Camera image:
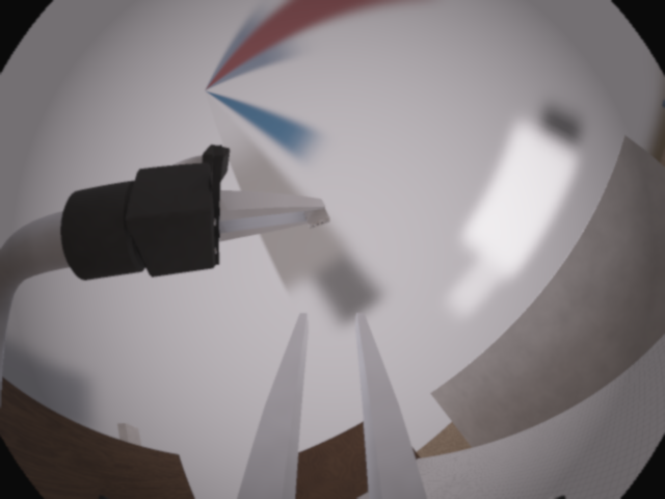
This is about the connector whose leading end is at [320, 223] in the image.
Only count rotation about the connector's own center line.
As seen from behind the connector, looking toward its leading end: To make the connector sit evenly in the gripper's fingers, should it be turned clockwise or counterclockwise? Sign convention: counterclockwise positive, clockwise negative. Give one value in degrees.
26.1
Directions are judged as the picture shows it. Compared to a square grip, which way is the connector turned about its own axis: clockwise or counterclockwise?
counterclockwise
